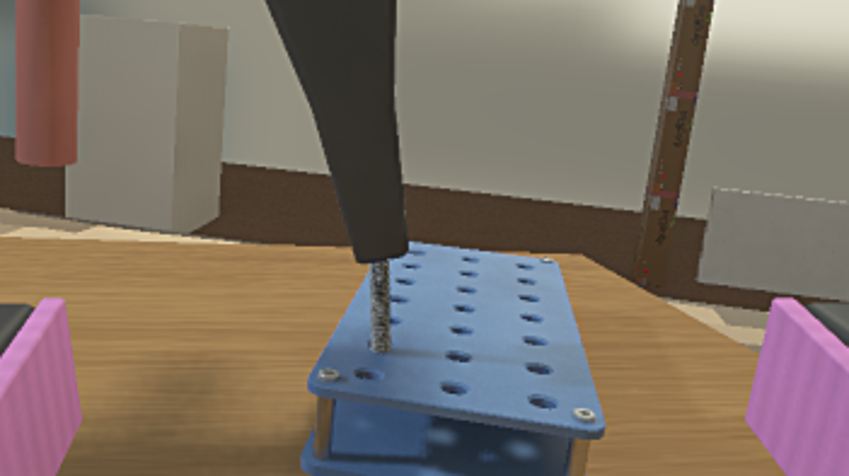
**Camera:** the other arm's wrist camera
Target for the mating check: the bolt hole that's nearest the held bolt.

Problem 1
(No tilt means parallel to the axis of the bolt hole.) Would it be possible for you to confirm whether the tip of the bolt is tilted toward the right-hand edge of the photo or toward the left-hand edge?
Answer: It is tilted toward the right-hand edge.
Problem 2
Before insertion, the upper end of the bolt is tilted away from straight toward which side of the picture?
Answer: Left
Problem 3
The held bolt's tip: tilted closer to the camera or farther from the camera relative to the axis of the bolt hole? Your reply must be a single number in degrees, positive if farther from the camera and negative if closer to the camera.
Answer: 6.1
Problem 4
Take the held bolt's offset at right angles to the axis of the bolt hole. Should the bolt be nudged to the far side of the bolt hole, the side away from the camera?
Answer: Yes
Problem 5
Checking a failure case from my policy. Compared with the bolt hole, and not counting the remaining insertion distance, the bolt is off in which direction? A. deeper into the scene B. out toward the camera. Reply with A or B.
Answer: B
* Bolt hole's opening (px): (380, 344)
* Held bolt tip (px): (381, 349)
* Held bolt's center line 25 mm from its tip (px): (379, 268)
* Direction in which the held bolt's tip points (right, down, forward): [0.04, 0.95, 0.31]
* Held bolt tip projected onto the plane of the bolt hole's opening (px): (381, 351)
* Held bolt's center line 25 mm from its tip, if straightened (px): (389, 266)
